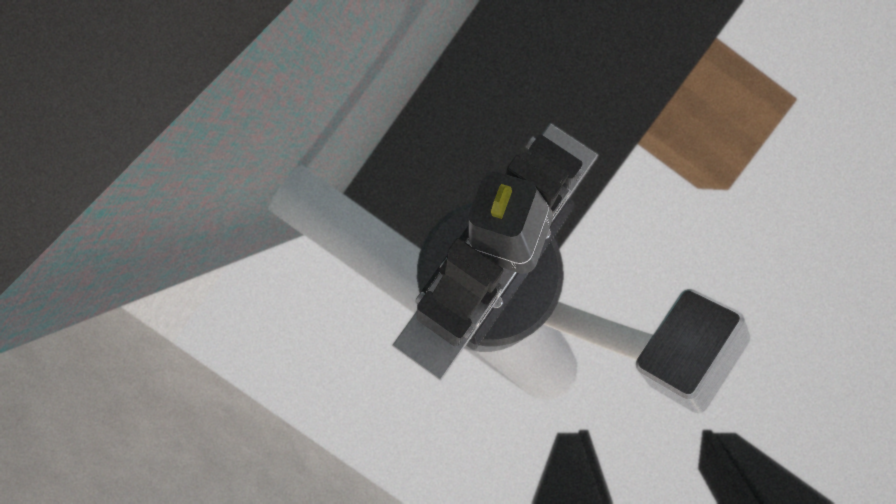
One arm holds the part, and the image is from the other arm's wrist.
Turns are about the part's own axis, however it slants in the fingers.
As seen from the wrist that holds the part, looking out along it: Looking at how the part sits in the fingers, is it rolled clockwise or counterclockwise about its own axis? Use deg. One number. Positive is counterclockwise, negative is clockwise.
-14.8
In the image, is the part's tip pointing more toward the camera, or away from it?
Toward
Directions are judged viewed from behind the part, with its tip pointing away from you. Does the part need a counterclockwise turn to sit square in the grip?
Yes
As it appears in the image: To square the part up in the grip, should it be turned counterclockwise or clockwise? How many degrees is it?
Clockwise, 14.8°
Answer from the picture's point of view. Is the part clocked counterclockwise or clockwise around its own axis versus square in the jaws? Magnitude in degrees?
Counterclockwise, 14.8°
